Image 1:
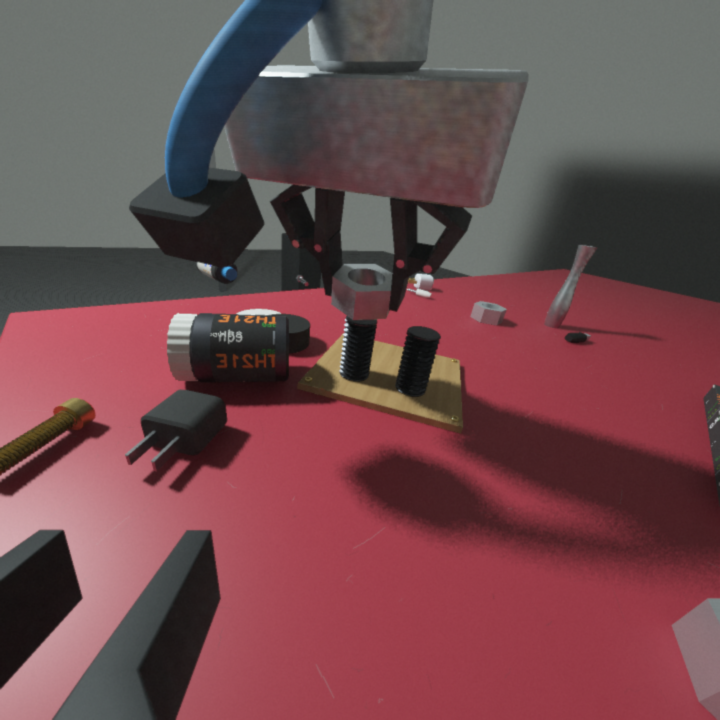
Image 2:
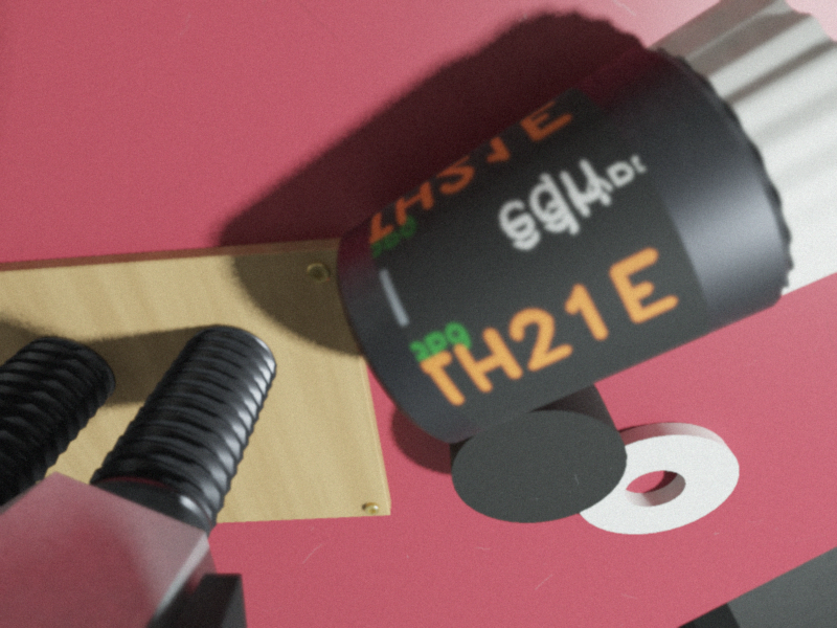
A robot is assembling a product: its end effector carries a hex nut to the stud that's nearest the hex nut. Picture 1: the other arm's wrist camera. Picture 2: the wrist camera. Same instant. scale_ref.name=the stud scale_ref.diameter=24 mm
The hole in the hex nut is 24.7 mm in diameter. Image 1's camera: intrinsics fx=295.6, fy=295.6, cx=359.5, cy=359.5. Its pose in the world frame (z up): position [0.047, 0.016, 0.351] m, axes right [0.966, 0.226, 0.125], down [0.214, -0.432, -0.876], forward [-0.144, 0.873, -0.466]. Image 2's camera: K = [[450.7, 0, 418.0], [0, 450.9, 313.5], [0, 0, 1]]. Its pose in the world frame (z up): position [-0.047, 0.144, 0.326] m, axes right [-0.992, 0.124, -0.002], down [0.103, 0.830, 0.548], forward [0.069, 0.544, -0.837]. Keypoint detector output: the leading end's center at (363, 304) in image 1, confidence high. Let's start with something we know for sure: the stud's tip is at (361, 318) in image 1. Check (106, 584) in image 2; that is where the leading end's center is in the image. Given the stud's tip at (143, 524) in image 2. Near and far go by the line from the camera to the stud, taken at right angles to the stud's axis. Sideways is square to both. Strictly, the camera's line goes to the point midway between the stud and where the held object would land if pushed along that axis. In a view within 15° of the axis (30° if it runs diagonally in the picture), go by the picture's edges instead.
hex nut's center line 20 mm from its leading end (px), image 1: (366, 277)
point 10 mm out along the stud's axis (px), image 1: (363, 304)
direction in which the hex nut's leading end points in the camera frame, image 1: [-0.11, 0.75, 0.65]
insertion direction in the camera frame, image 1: [-0.13, 0.88, 0.47]
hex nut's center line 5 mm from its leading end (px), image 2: (81, 615)
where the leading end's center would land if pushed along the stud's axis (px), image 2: (141, 520)
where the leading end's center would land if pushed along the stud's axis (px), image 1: (361, 318)

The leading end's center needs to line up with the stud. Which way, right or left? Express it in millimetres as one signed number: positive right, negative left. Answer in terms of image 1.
+0.5

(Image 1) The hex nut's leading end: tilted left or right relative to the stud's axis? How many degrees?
0°

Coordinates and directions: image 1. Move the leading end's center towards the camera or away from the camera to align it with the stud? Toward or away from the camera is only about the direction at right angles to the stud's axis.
away

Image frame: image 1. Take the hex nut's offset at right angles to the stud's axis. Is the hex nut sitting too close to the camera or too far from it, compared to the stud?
Too close

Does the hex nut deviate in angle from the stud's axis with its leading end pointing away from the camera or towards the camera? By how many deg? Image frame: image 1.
away, 13°

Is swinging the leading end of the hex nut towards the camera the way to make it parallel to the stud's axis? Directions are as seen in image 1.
yes

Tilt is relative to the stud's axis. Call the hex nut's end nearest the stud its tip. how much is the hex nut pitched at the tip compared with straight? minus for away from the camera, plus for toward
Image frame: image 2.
-8°

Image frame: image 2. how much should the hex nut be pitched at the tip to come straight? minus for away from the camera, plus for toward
+8°
